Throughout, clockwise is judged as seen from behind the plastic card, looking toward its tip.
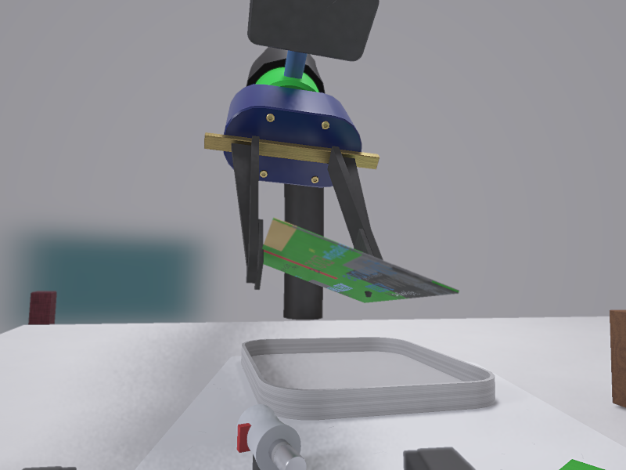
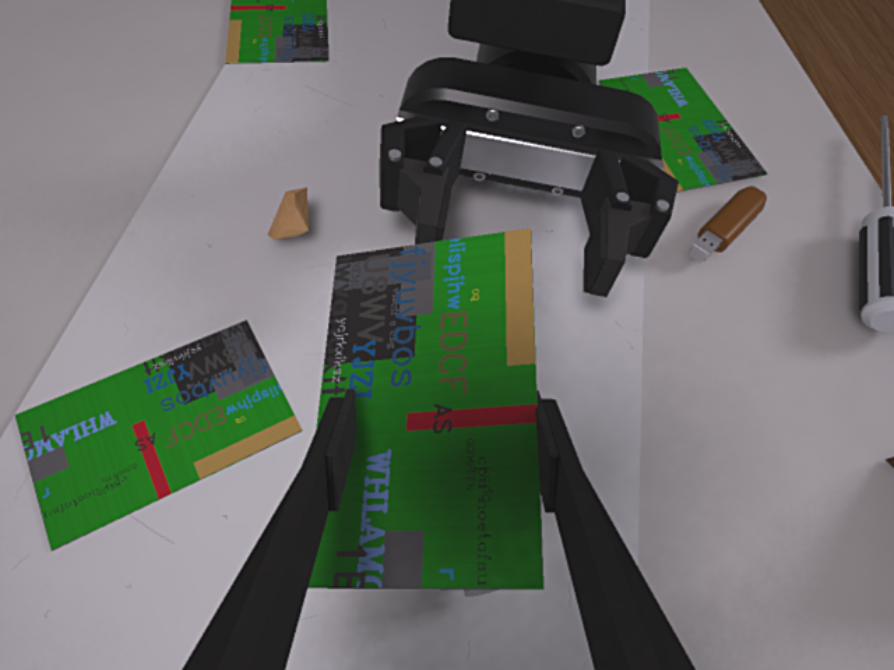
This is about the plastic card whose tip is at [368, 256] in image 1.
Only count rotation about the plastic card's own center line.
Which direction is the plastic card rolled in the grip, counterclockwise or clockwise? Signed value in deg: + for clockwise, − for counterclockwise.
-17

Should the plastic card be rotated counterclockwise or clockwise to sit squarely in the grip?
clockwise
